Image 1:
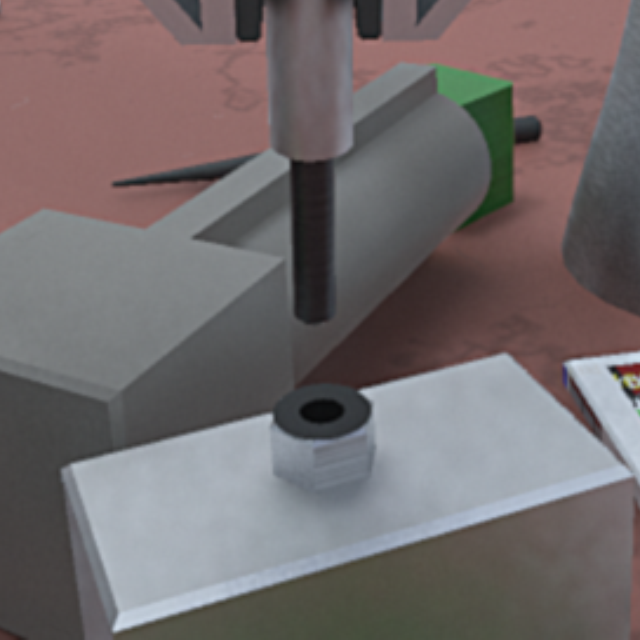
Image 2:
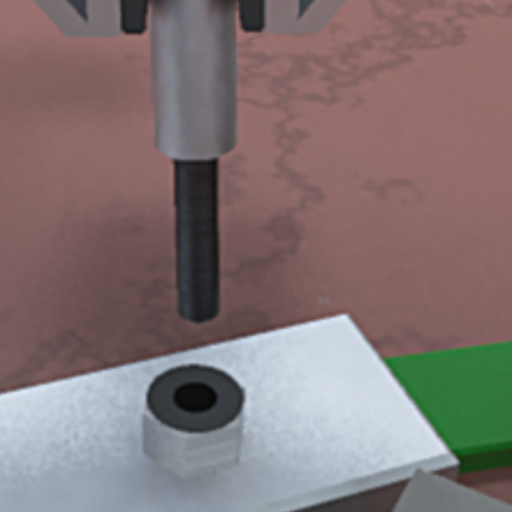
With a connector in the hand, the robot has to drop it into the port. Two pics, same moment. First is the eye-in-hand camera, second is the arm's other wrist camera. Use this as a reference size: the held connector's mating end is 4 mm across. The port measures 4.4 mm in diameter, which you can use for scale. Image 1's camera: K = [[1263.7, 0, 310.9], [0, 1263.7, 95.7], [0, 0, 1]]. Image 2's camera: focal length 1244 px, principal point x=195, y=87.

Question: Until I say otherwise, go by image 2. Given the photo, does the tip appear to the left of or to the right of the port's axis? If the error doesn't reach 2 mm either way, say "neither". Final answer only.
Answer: neither
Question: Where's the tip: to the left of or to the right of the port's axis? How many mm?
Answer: 0 mm
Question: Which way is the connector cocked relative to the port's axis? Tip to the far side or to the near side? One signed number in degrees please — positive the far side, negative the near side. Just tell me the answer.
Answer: -5
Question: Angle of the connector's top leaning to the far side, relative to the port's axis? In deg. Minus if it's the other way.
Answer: 5
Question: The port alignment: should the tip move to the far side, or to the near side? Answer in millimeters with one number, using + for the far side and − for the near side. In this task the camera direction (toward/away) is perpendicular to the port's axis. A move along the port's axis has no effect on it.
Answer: 0
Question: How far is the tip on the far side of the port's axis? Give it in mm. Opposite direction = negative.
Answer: 0
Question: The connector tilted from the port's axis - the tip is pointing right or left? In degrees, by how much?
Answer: right, 2 degrees
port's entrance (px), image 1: x=322, y=411
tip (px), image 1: x=314, y=316
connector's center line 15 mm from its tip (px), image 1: x=311, y=172
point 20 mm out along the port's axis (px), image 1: x=310, y=219
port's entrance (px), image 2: x=195, y=397
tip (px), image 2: x=198, y=315
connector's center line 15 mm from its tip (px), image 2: x=196, y=171
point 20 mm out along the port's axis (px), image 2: x=199, y=227
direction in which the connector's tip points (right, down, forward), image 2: [0.02, 0.92, 0.40]
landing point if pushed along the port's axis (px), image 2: x=196, y=397
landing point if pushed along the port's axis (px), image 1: x=320, y=411
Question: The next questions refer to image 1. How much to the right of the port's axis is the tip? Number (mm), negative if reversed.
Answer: 0
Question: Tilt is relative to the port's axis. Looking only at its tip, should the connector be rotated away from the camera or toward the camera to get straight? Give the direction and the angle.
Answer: Toward the camera, 5°
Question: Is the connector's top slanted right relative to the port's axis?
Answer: yes
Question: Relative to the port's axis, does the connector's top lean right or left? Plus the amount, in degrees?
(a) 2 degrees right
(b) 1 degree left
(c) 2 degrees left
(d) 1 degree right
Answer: a
